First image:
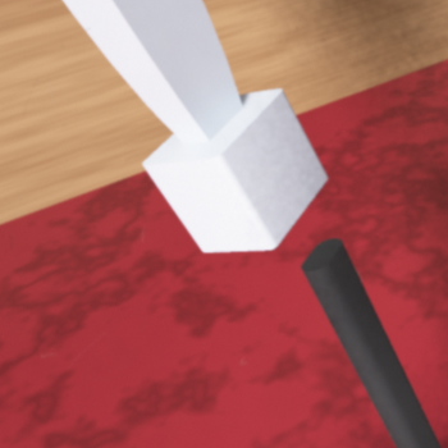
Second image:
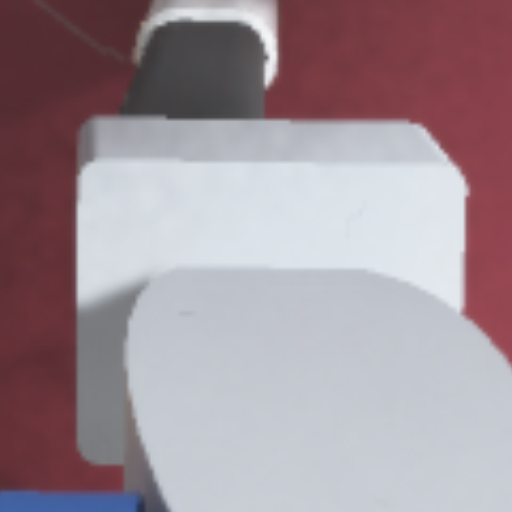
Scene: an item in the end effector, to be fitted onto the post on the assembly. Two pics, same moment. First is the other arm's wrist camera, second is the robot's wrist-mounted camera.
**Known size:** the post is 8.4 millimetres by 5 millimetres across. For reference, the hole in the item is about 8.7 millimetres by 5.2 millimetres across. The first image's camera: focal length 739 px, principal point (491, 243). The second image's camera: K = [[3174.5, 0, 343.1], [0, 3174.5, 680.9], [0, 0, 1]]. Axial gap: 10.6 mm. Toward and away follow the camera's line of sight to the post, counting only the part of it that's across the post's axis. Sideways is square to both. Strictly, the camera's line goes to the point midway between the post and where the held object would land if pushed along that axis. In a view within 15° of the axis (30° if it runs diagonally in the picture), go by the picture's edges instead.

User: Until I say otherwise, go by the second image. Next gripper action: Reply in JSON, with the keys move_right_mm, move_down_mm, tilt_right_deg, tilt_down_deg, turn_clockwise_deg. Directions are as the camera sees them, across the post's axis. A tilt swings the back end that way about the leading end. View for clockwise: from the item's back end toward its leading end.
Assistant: {"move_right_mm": -3.8, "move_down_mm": -2.4, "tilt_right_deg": -3, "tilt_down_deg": 0, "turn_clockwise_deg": 0}
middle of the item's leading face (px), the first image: (267, 214)
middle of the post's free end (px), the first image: (321, 254)
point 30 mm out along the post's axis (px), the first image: (233, 79)
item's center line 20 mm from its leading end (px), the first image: (196, 95)
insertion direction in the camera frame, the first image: [0.27, 0.79, 0.54]
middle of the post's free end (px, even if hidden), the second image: (179, 179)
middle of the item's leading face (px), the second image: (252, 258)
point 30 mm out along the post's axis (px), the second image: (158, 277)
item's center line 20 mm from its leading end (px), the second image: (276, 336)
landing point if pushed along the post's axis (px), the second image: (253, 225)
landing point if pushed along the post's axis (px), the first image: (297, 270)
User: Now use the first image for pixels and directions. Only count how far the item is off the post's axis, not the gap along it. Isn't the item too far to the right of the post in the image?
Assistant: No
